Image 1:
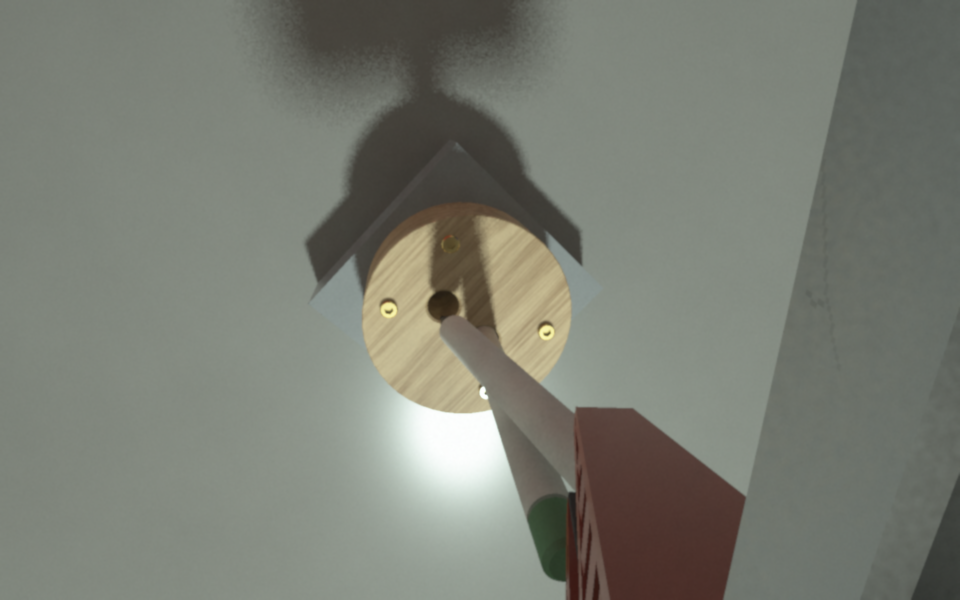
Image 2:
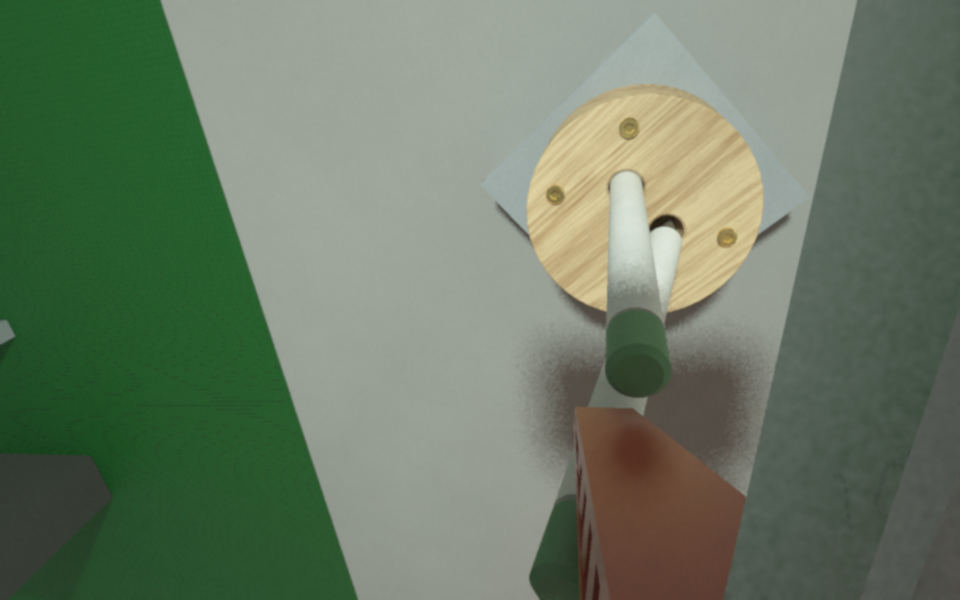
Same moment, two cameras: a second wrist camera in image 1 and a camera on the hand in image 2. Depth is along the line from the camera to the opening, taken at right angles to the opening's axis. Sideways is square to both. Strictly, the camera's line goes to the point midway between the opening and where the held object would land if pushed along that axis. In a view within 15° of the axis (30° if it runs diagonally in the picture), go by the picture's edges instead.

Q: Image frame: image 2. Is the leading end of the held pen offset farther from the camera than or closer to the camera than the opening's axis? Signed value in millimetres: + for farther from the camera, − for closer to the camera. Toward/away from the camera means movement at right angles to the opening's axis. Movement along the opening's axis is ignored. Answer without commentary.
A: -2.9

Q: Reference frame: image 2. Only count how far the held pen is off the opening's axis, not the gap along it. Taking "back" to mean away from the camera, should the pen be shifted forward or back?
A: back

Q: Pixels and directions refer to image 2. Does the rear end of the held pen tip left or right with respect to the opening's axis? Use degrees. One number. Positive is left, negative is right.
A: 11

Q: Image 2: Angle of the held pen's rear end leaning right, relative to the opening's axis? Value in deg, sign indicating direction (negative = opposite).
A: -11

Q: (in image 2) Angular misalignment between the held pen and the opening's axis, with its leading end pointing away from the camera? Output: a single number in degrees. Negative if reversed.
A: -1
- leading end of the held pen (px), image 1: (441, 317)
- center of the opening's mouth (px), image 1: (443, 306)
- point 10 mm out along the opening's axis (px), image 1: (446, 317)
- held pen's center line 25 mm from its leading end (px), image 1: (465, 340)
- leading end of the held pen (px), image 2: (670, 221)
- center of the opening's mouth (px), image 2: (666, 232)
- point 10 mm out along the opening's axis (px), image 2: (669, 244)
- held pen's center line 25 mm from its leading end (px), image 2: (659, 259)
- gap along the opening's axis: 0.2 mm
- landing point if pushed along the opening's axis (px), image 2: (670, 220)
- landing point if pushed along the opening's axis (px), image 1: (441, 317)

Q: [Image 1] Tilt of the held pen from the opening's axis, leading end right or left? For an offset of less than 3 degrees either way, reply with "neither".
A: left
